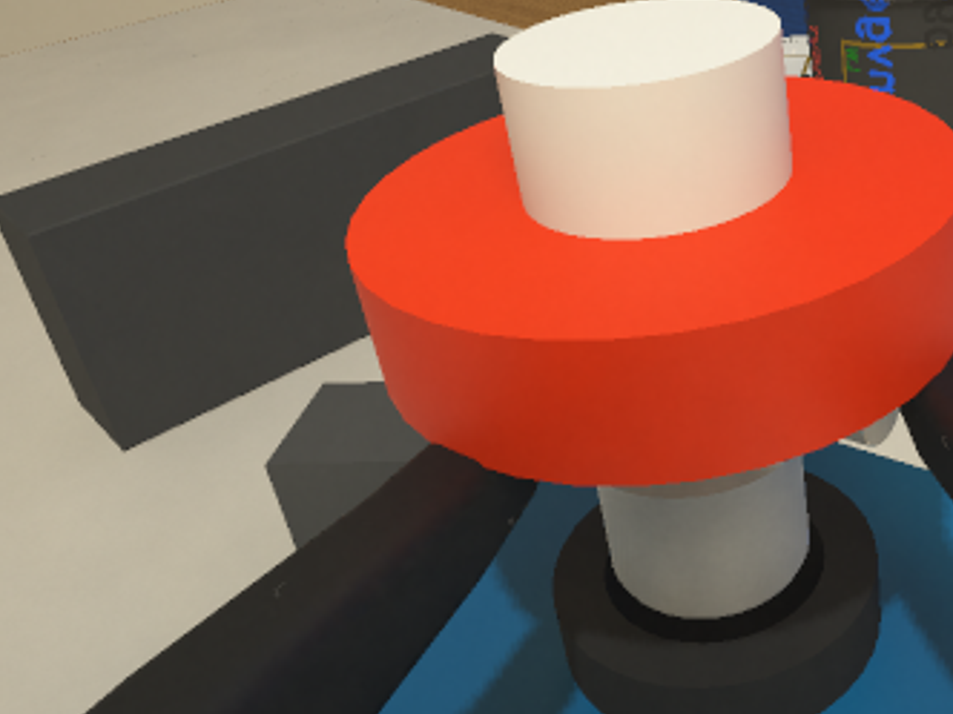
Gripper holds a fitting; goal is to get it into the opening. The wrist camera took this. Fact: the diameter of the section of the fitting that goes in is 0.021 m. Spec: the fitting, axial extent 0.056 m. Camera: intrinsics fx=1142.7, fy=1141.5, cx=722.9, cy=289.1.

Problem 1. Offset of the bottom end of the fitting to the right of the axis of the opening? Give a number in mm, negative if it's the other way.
0

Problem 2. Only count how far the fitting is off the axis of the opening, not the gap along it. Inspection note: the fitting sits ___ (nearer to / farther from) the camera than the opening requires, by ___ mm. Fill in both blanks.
Nearer to, 1 mm

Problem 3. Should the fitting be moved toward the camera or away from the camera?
away from the camera
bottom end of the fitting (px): (711,548)
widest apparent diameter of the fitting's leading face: 187 px
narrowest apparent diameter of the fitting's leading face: 127 px
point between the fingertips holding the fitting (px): (723,289)
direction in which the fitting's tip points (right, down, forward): [0.10, 0.87, 0.48]
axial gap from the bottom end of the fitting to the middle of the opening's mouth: 3 mm
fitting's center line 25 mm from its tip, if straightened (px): (682,350)
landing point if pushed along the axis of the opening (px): (713,567)
